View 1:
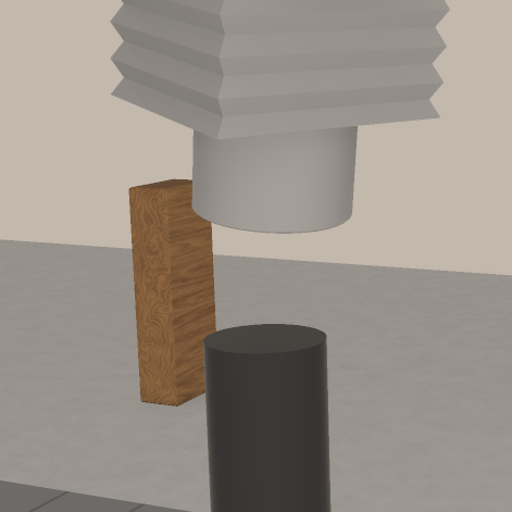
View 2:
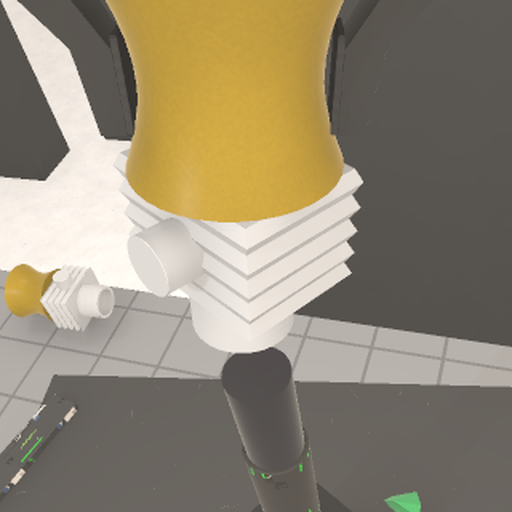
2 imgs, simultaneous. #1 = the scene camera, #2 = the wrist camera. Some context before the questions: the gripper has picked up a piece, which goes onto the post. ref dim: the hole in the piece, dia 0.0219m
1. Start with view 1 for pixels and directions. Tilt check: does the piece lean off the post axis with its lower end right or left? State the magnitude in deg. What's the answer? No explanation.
4° left
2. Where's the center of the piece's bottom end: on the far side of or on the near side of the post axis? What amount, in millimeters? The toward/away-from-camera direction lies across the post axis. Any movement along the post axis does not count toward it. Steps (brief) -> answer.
View 1: lower end at (272, 209), post at (265, 338)
View 2: lower end at (243, 317), post at (256, 373)
Let g be the gap along the axis, d the offset away from view 1's camera, and s the offset to the right in view 1
s ≈ 2.0 mm
In view 1 it looks 21.9 mm out along the axis: 0.97 g + 0.24 d = 21.9
In view 2 it looks 0.4 mm across the axis (right is positive): -1.0 d + 0.02 s = 0.4
Solving: g = 22.7 mm, d = -0.4 mm
Answer: 0.4 mm to the near side
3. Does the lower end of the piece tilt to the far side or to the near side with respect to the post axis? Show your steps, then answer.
If it were straight, the piece would be seen about 82° from end-on
It's seen about 74° from end-on
Its top leans 82 - 74 = 8° to the near side, so its lower end points to the far side
Answer: far side
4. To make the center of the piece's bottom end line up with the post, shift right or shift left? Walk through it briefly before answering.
Lower end at (272, 209), post at (265, 338)
Gap along the axis ≈ 22.6 mm
Pushed straight on, it lands at (276, 338)
Its miss has a component of 11.6 px right
Scale that way ≈ 5.75 px/mm
Offset = 11.6 / 5.75 = 2.0 mm
Answer: left
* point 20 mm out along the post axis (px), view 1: (261, 225)
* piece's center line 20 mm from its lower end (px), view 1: (277, 94)
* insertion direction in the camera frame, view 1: [0.01, 0.98, 0.21]
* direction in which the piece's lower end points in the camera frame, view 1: [-0.08, 0.94, 0.34]
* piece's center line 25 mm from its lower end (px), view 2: (239, 239)
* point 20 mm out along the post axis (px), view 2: (244, 329)
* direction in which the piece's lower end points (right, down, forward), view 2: [0.00, 0.65, 0.76]
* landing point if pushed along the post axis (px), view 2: (256, 367)
